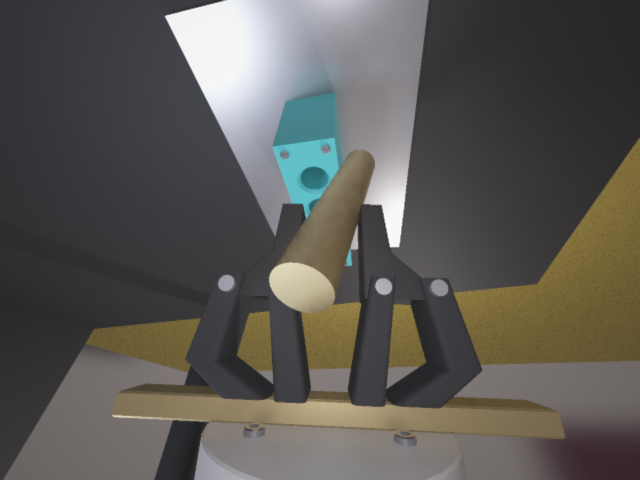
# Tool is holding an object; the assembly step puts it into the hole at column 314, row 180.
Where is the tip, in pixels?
[359, 165]
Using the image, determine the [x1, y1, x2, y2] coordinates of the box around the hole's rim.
[300, 168, 328, 191]
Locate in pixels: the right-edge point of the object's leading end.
[375, 165]
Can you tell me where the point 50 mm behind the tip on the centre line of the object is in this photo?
[339, 207]
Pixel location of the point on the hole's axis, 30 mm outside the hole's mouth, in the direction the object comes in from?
[311, 215]
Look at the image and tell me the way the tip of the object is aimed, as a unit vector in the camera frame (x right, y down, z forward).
[0.27, -0.56, 0.78]
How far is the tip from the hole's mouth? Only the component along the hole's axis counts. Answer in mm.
9.9 mm
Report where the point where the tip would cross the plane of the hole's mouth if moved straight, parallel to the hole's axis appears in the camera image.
[358, 154]
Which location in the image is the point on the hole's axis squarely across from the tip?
[313, 191]
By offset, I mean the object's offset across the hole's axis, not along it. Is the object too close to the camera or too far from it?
Too close
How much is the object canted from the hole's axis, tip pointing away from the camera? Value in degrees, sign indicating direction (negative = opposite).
17
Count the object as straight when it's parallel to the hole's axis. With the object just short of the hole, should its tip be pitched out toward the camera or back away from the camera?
Out toward the camera
